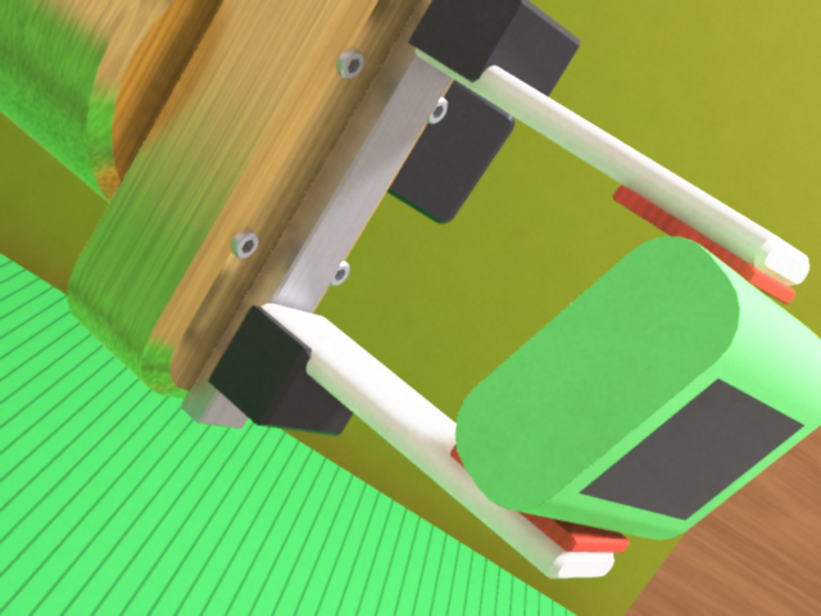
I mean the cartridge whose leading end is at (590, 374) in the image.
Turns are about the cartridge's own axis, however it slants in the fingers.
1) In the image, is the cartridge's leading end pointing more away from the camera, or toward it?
Toward

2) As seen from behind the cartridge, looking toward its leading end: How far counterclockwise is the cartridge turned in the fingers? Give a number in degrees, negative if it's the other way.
16

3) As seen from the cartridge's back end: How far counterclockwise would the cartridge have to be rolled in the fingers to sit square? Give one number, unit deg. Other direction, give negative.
-16
